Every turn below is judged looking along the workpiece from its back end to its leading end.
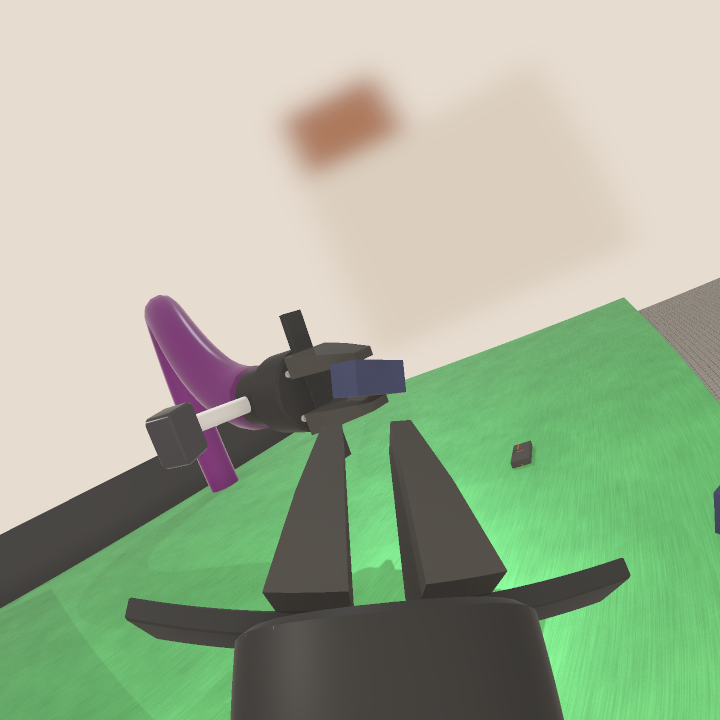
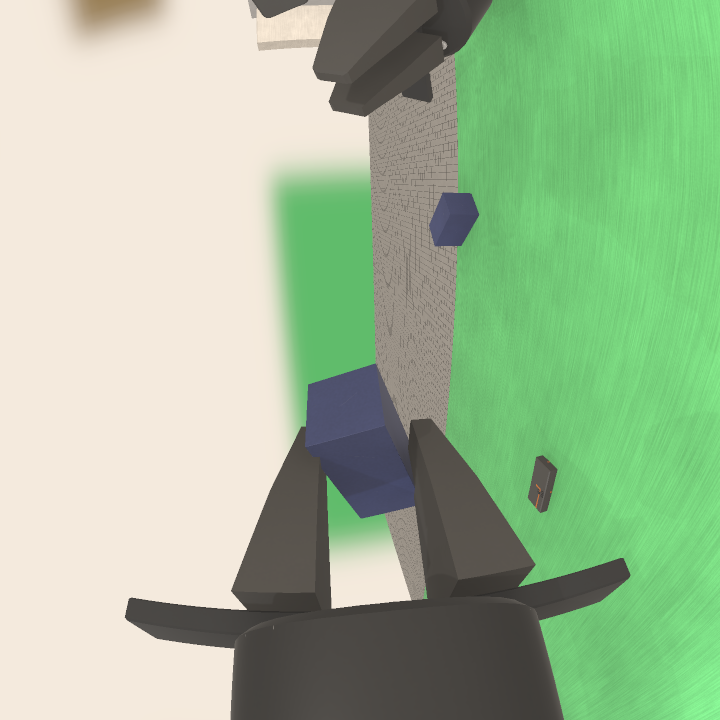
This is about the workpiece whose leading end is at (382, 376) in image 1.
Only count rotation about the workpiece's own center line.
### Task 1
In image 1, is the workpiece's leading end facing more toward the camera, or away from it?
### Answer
toward
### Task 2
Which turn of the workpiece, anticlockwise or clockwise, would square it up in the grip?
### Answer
clockwise
